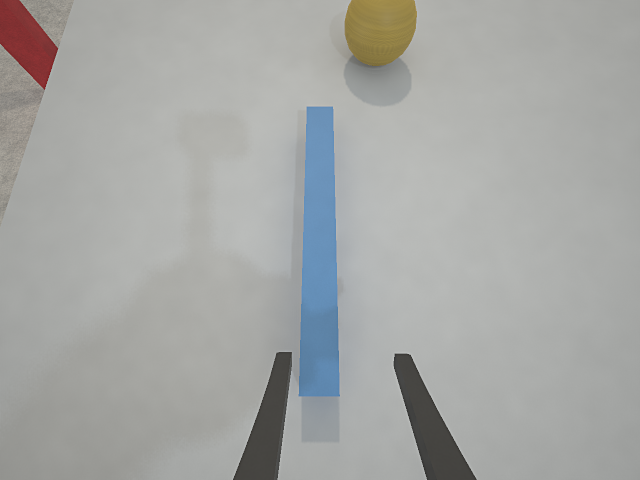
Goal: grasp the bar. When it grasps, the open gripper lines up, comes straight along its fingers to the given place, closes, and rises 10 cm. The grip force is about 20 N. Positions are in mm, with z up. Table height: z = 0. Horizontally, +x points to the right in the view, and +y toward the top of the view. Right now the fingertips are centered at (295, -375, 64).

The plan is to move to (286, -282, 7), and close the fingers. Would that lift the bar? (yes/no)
yes

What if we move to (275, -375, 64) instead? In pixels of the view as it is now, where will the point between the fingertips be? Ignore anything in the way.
(293, 358)

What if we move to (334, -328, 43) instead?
(407, 269)

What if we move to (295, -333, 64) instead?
(338, 264)
